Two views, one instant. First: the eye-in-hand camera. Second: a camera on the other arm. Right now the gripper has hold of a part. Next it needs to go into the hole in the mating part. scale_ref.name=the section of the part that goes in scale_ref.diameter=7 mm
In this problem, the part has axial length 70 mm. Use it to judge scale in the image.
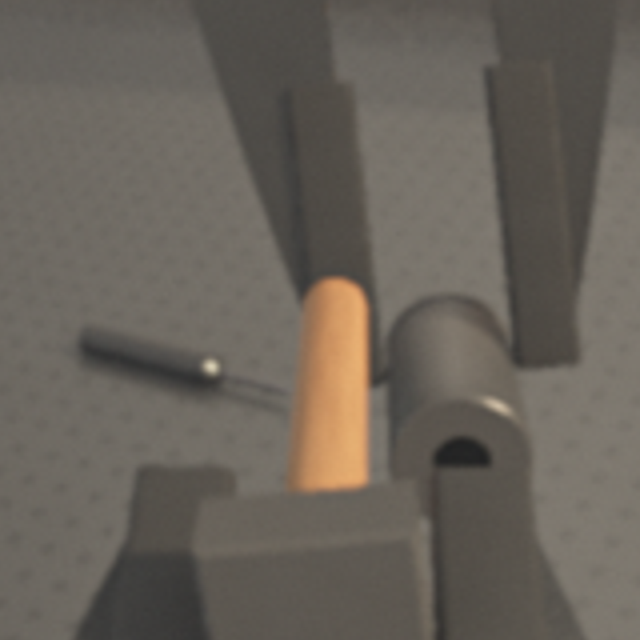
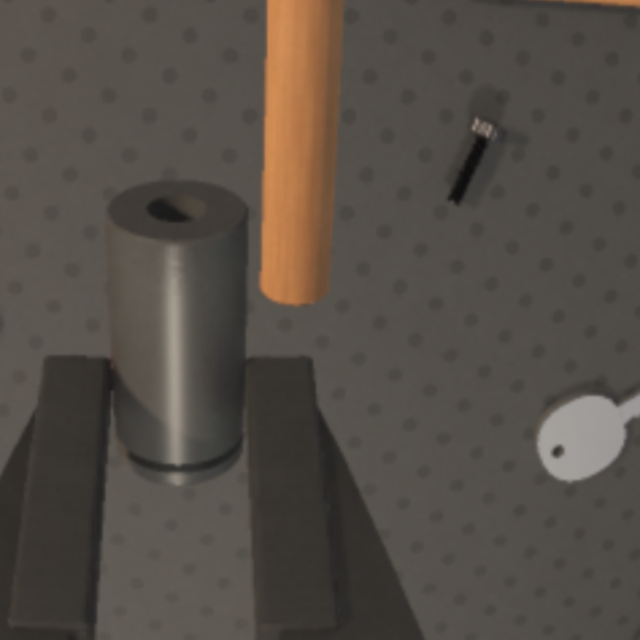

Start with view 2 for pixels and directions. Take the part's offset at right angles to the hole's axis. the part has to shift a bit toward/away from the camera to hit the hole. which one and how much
away, 21.7 mm
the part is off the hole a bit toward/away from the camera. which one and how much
toward, 21.7 mm
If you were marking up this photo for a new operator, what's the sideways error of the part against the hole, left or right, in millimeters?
Right, 13.2 mm
